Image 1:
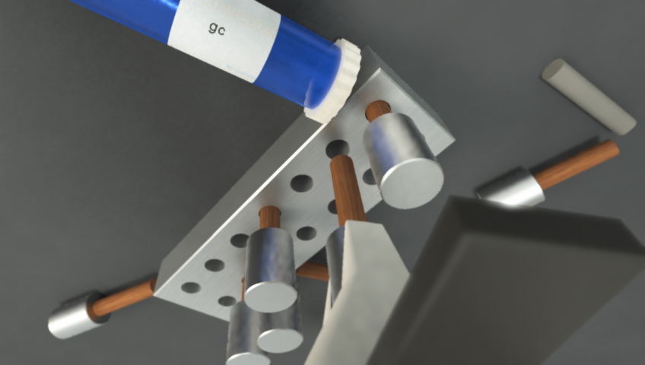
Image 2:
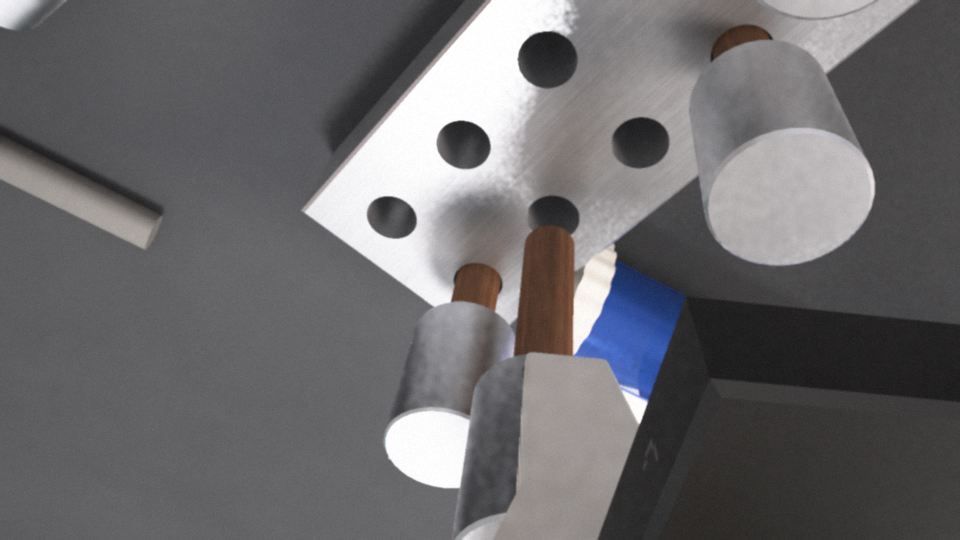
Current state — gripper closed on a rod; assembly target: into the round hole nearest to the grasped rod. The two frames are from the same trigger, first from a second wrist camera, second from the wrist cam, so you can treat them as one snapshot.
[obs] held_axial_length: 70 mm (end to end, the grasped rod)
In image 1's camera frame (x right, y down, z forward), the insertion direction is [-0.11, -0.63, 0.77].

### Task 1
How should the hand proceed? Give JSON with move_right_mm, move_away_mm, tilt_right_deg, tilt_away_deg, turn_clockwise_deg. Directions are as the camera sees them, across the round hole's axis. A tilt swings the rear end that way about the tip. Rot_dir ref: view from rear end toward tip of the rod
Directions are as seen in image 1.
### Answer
{"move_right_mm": 0.0, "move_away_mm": -0.2, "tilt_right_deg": 2, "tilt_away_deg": -1, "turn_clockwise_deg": 0}
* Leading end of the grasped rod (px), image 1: (341, 164)
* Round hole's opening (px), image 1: (337, 149)
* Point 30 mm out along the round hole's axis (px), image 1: (349, 196)
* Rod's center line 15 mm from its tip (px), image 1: (346, 188)
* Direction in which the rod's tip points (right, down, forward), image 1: [-0.08, -0.65, 0.76]
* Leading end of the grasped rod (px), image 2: (549, 246)
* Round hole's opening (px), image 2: (552, 218)
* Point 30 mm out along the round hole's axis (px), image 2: (542, 314)
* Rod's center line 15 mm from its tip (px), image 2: (546, 294)
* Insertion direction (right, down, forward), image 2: [0.13, -0.60, 0.79]
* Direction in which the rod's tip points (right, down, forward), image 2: [0.10, -0.58, 0.81]
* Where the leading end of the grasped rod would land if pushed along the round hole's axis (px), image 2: (552, 217)
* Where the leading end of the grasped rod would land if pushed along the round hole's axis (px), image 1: (337, 150)
